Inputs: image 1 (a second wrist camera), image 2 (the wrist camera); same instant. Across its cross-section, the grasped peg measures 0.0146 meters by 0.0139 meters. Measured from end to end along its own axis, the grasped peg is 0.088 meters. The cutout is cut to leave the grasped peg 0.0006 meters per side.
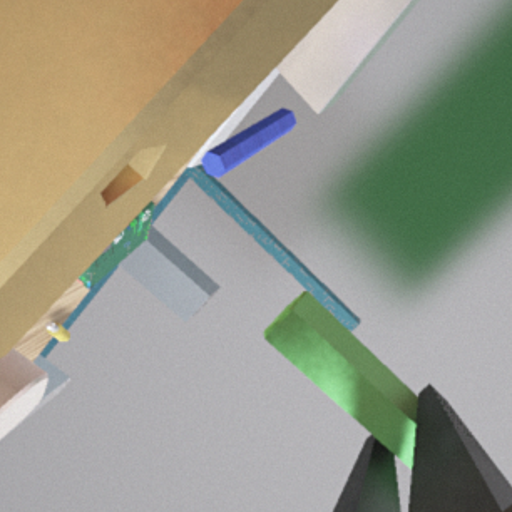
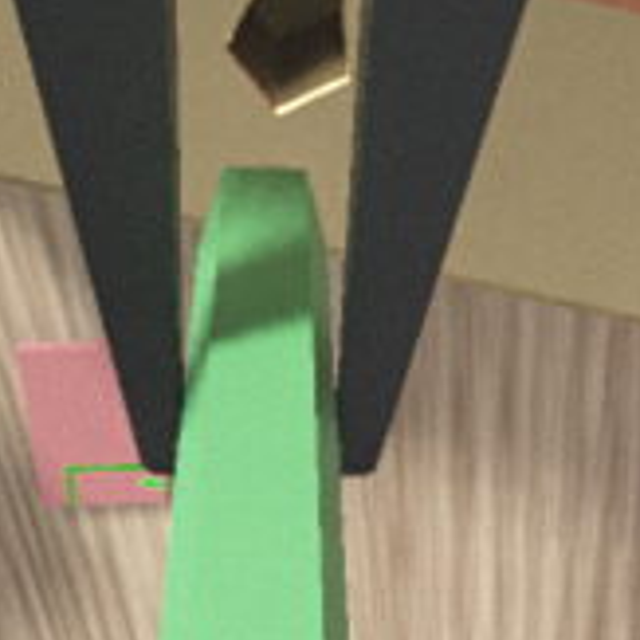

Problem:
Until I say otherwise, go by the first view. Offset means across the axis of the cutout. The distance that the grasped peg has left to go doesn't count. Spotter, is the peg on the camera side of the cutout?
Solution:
No
